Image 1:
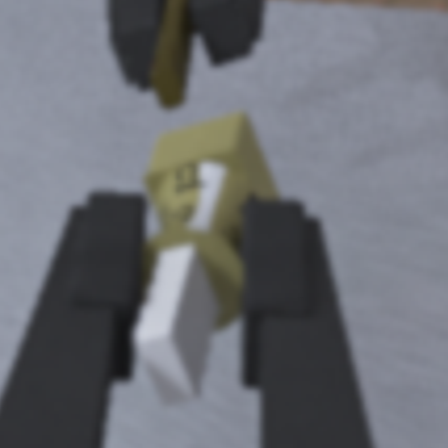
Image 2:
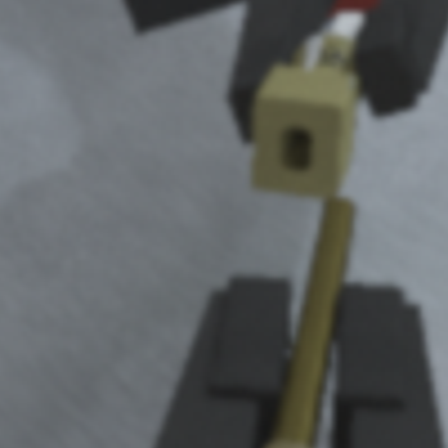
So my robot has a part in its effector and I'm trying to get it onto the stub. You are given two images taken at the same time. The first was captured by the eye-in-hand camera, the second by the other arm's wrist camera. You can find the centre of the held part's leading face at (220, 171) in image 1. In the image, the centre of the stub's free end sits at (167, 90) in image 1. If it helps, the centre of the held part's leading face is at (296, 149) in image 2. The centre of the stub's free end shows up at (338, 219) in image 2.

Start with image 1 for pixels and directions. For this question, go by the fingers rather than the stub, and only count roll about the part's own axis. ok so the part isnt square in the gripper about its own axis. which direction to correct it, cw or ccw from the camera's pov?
cw
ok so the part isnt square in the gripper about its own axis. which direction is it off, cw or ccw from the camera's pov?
ccw
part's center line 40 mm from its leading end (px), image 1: (176, 333)
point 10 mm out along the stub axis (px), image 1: (162, 115)
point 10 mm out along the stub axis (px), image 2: (345, 185)
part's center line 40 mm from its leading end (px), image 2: (344, 52)
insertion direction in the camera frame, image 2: [-0.14, 0.36, -0.92]
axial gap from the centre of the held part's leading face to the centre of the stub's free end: 28 mm
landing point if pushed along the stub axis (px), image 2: (272, 236)
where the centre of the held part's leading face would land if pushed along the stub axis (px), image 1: (228, 93)
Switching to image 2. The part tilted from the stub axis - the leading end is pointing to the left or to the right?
left
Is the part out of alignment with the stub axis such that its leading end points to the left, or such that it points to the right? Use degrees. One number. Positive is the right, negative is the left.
-5
